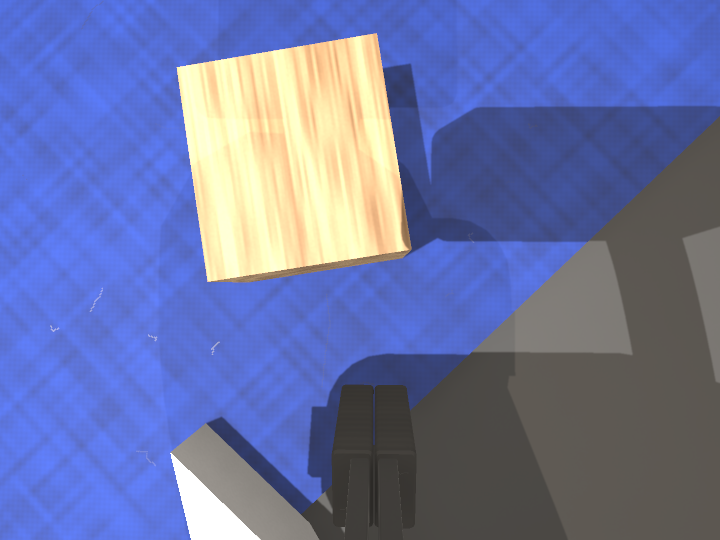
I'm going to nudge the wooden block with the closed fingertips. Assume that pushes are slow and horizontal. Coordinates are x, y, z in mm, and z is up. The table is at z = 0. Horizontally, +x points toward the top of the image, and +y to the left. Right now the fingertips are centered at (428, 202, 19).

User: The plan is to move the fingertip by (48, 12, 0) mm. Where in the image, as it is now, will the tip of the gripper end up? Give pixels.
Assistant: (328, 238)

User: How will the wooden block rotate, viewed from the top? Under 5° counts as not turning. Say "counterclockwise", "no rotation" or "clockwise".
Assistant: no rotation
